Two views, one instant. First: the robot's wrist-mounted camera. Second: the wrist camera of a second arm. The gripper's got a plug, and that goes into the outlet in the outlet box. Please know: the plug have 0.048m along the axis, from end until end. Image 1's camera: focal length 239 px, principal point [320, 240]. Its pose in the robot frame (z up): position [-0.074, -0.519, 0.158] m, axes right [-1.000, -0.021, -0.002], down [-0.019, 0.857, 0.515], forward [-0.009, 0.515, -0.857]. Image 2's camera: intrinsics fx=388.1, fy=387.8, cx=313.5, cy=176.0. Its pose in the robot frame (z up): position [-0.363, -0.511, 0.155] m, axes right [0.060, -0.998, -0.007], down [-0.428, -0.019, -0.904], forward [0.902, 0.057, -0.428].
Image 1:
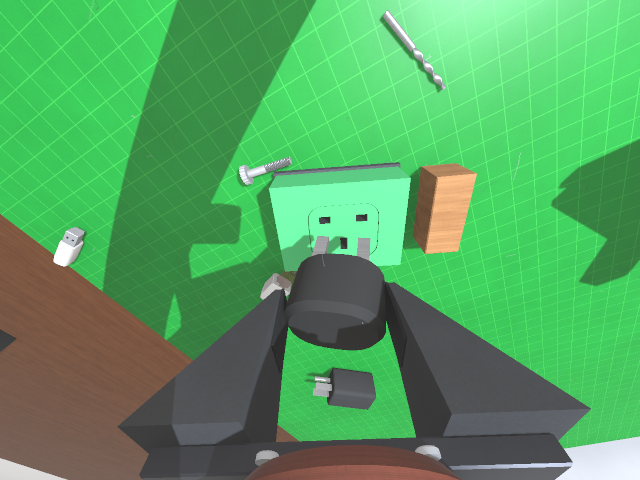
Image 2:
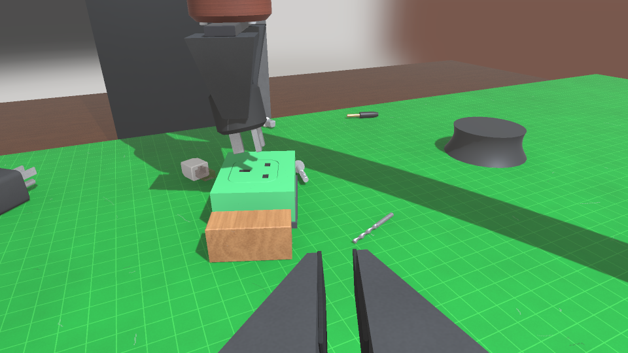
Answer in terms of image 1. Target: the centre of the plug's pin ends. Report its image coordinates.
[344, 251]
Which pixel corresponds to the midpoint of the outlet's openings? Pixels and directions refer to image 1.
[343, 233]
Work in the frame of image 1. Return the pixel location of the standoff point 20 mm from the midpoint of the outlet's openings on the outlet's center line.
[346, 251]
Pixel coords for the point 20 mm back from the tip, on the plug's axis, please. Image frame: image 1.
[339, 279]
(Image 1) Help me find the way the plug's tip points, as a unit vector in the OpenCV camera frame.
[0.18, -0.66, 0.72]
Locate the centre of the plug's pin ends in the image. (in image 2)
[248, 151]
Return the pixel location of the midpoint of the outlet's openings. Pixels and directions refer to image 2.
[254, 170]
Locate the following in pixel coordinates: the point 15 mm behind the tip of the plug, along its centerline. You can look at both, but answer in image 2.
[244, 132]
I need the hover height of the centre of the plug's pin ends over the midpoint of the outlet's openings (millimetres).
16.0
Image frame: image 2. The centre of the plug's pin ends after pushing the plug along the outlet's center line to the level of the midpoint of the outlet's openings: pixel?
[250, 170]
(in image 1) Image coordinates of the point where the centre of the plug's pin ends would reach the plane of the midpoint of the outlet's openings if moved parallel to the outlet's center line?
[341, 237]
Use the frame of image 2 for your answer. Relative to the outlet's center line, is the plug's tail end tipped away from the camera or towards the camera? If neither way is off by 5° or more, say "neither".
away
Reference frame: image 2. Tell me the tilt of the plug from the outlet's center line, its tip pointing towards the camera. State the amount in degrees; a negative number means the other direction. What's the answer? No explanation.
12.6
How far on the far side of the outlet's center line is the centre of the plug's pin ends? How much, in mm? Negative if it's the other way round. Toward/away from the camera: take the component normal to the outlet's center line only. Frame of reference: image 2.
1.5
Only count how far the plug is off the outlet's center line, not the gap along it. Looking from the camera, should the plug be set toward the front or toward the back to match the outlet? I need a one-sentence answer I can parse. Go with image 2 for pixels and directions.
It should be set toward the front.
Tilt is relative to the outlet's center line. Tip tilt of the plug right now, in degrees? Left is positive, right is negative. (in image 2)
-8.9°
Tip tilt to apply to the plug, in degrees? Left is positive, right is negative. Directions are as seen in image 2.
+8.9°
